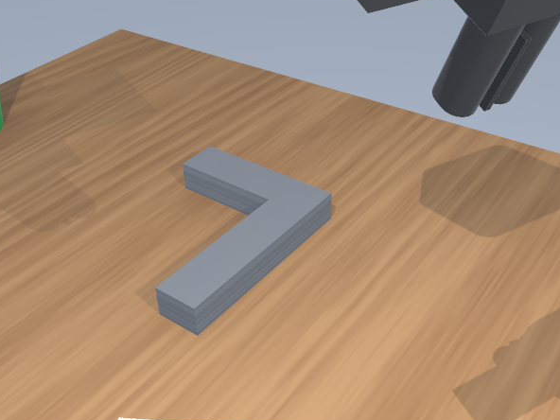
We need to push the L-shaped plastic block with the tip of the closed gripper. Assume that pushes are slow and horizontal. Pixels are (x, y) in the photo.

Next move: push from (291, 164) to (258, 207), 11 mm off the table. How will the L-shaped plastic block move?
It slides along with almost no turn.
